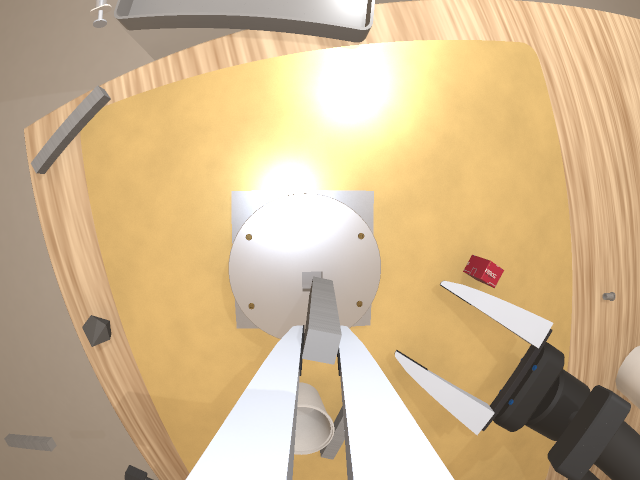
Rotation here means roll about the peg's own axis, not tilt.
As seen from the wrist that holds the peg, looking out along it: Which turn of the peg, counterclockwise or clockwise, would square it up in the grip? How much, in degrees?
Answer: Counterclockwise, 12.1°

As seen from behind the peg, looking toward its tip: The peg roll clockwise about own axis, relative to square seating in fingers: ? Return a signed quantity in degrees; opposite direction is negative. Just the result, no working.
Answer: 12.1

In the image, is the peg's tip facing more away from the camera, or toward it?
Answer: Away

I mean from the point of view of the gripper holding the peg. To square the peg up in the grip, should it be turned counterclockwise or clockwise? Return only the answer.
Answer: Counterclockwise
